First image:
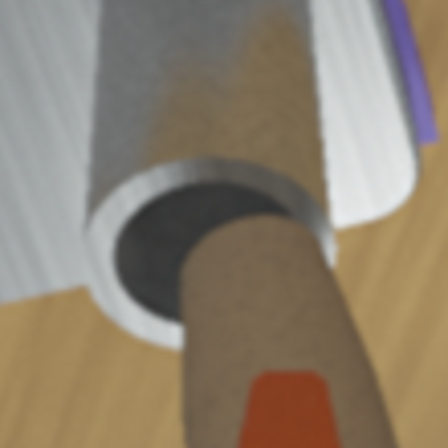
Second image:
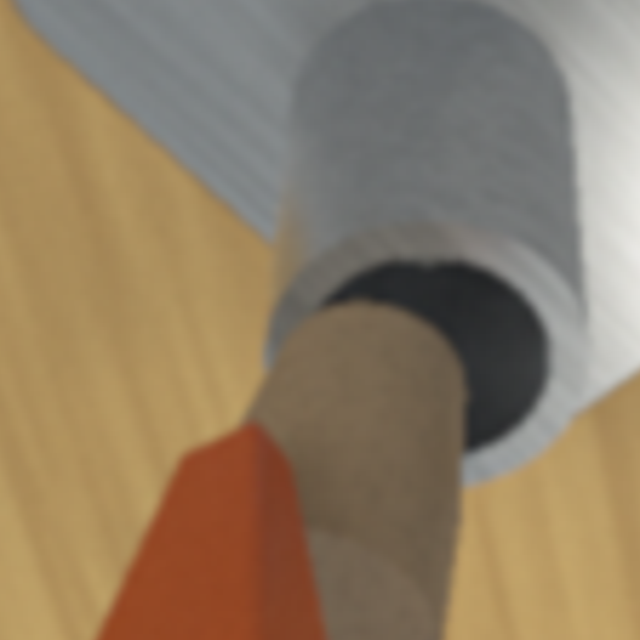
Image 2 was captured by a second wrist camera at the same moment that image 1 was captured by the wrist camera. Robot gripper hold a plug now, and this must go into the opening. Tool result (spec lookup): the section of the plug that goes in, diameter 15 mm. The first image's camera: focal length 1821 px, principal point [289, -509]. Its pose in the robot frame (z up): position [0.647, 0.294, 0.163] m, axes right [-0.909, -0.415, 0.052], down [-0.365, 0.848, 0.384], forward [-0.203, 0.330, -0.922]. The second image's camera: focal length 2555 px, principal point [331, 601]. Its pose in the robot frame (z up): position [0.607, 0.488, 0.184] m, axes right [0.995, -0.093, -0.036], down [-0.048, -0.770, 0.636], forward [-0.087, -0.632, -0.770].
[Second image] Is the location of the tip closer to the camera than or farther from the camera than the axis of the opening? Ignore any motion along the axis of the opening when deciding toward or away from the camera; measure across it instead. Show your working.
The second image: tip at [369, 382], opening at [427, 361]
The first image: tip at [254, 271], opening at [209, 256]
Let g be the gap along the axis, d the offset away from the second image's camera, and s the offset to the right in the second image
s ≈ -3.6 mm
In the second image it looks 1.4 mm out along the axis: 0.56 g + 0.83 d + 0.02 s = 1.4
In the first image it looks 1.3 mm out along the axis: 0.71 g - 0.61 d - 0.35 s = 1.3
Solving: g = 1.0 mm, d = 1.1 mm
Answer: Farther
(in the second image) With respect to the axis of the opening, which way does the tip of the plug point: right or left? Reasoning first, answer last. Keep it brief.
Tip at [369, 382]
10 mm back along its center line: [344, 479]
If it were straight, that would be at [365, 476]
The difference has a component of 21.7 px left
At about 16.66 px/mm, that's 21.7 / 16.66 = 1.3 mm
Its back end leans asin(1.3 / 10) = 7° that way, so its tip points right
Answer: Right
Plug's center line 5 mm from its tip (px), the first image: [264, 322]
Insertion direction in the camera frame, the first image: [-0.05, -0.38, 0.92]
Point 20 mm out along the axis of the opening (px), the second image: [424, 557]
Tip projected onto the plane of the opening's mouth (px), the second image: [370, 373]
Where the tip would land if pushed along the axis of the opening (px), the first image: [253, 262]
